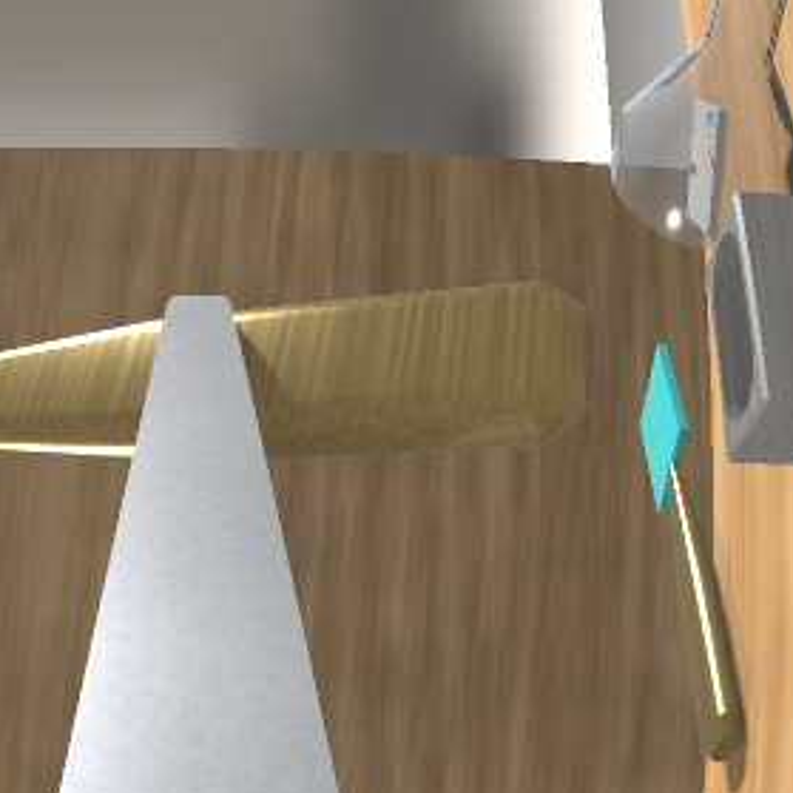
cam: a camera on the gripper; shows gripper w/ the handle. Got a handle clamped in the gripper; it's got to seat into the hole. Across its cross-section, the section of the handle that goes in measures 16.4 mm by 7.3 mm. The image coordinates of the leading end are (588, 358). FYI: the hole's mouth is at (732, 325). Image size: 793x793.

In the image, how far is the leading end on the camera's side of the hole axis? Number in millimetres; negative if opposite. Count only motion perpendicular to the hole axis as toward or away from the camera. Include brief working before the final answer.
Leading end at (588, 358), hole at (732, 325)
Gap along the axis ≈ 12.0 mm
Pushed straight in, it lands at (717, 365)
Its miss has a component of 12.8 px away from the camera
Scale that way ≈ 3.12 px/mm
Offset = 12.8 / 3.12 = 4.1 mm
=> -4.1

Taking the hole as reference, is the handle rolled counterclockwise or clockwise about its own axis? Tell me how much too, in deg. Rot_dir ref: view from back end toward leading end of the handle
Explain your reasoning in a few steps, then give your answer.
Across its leading end, its midline runs from (587, 404) to (590, 314)
Matched to the hole, that would run from (588, 407) to (589, 311)
So it's rolled about 6° counterclockwise
=> Counterclockwise, 6 degrees

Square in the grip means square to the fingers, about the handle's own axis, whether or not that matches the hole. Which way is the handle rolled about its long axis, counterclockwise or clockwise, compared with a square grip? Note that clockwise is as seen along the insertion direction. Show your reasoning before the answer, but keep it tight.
Across its leading end, its midline runs from (587, 404) to (590, 314)
Square in the fingers, that would run from (584, 392) to (592, 326)
So it's rolled about 18° clockwise
=> Clockwise

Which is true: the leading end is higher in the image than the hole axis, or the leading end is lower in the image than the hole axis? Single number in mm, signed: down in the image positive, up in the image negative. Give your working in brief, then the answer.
Leading end at (588, 358), hole at (732, 325)
Gap along the axis ≈ 12.0 mm
Pushed straight in, it lands at (717, 365)
Its miss has a component of 40.4 px down in the image
Scale that way ≈ 11.44 px/mm
Offset = 40.4 / 11.44 = 3.5 mm
=> 3.5

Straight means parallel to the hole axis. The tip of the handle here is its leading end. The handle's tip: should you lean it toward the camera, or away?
away

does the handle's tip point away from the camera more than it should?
no

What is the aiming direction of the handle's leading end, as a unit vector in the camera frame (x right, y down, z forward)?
[0.88, -0.06, -0.46]

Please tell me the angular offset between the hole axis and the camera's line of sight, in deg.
73 degrees

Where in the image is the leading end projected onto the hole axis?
(598, 317)
